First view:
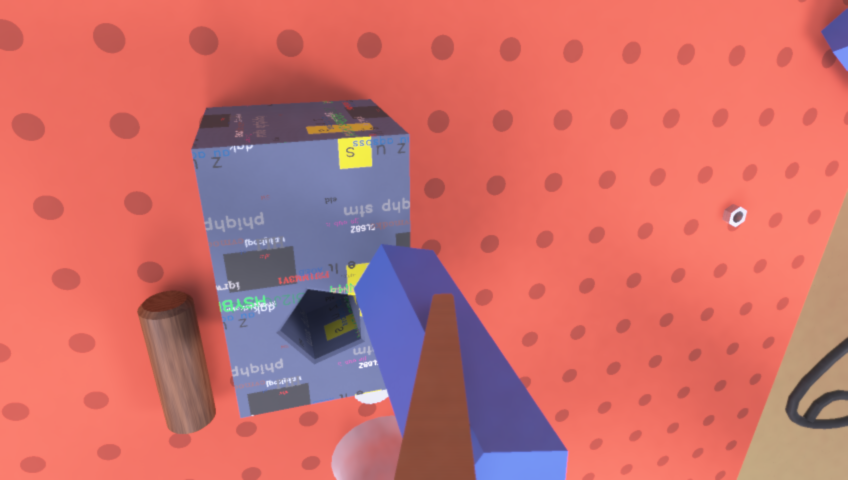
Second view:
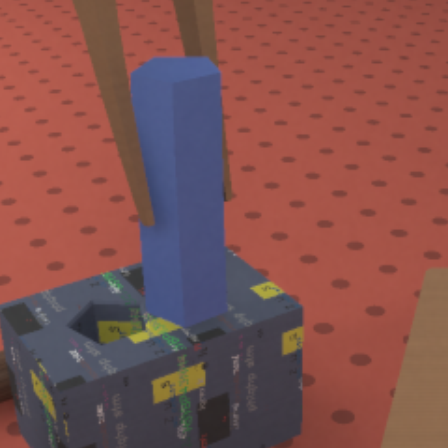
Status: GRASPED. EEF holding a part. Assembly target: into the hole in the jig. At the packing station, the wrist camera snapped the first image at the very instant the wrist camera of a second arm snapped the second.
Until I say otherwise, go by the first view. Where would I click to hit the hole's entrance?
(325, 324)
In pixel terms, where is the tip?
(398, 280)
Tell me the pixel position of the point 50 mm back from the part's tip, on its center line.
(453, 391)
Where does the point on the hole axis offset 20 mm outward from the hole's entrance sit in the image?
(334, 362)
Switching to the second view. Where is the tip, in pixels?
(187, 304)
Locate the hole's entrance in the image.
(110, 319)
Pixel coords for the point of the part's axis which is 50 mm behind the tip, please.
(179, 160)
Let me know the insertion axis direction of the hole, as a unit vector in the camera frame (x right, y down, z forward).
[-0.08, 0.89, 0.46]
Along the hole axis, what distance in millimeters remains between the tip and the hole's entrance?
11.0 mm
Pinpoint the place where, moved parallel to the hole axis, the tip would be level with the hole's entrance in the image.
(189, 333)
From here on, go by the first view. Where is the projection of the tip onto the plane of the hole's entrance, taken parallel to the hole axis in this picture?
(390, 264)
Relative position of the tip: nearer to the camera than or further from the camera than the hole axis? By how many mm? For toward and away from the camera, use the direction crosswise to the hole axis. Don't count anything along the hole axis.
nearer, 12.9 mm
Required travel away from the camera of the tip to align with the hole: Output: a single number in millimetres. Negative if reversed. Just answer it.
12.9
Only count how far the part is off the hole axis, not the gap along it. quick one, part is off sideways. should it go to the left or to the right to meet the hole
to the left
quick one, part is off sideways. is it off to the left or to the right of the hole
to the right
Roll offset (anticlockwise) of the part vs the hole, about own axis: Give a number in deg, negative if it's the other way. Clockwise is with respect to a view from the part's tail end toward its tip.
3
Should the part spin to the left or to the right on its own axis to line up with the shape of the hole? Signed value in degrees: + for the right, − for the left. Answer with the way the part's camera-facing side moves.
3
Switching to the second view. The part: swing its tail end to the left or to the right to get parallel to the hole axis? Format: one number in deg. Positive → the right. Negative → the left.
1
